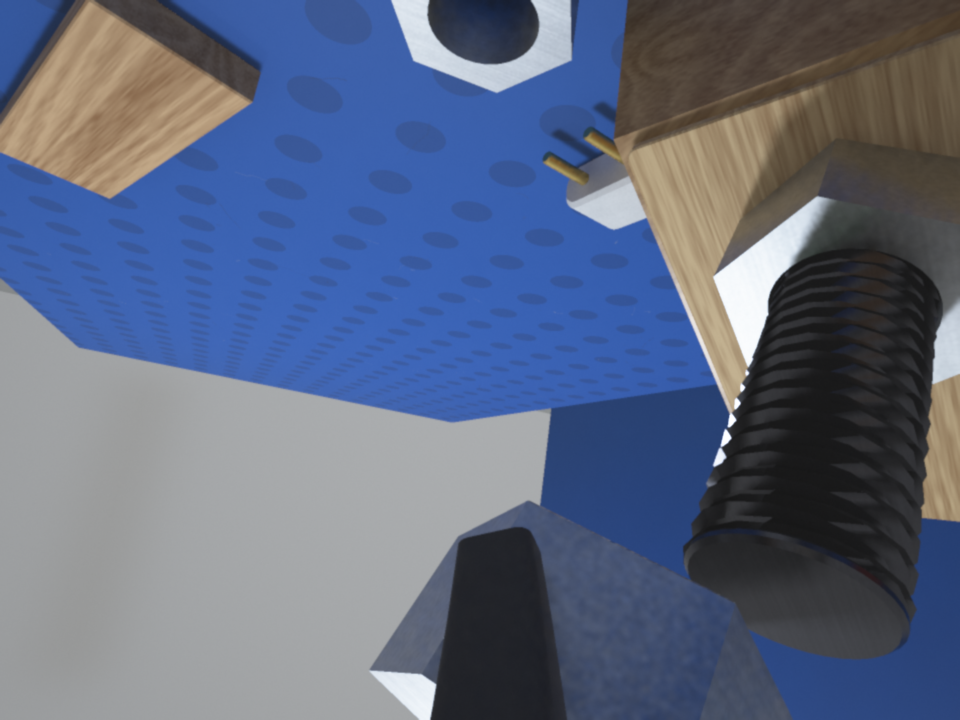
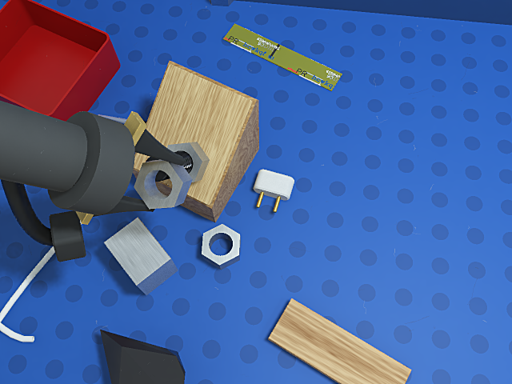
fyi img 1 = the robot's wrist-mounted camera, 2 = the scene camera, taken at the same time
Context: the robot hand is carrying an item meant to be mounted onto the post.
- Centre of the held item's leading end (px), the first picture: [606, 615]
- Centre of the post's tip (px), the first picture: [784, 602]
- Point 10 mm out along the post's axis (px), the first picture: [765, 687]
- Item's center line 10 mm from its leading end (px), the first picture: [572, 691]
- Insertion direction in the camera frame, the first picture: [0.50, -0.66, 0.57]
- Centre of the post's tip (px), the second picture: [155, 168]
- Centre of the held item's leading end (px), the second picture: [168, 181]
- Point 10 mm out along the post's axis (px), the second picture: [150, 169]
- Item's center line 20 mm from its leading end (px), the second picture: [158, 184]
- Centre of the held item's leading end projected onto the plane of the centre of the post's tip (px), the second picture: [172, 180]
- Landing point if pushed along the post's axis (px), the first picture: [630, 558]
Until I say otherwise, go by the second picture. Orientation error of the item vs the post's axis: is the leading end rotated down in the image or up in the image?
Up
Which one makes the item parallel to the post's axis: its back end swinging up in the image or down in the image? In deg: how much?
Up, 2°
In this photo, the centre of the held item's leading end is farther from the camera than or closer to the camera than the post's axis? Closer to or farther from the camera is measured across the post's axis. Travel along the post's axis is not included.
Closer
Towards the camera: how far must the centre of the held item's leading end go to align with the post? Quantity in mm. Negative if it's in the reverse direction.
-13
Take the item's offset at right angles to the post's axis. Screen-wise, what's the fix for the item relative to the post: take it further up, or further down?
Take it further up on the screen.
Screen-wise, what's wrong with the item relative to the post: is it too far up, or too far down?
It's too far down on the screen.
